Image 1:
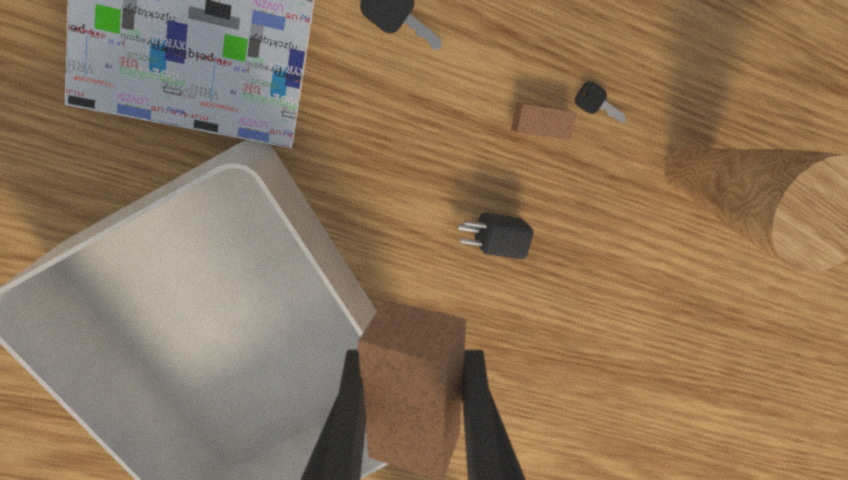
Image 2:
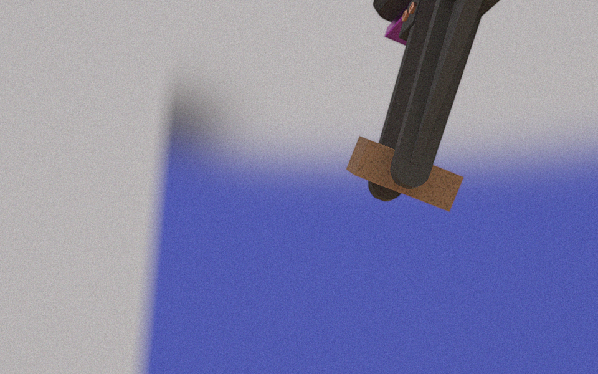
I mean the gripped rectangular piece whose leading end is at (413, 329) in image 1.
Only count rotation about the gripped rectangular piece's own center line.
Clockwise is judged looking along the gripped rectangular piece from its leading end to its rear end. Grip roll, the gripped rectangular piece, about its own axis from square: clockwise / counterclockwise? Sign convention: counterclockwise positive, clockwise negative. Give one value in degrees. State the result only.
-19.9
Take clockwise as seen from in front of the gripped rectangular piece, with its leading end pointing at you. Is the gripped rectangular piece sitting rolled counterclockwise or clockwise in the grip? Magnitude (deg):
Clockwise, 19.9°
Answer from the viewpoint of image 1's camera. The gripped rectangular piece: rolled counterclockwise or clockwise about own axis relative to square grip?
Clockwise
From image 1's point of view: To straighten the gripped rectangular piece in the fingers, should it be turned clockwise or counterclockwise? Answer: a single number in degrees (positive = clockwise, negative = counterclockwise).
-19.9
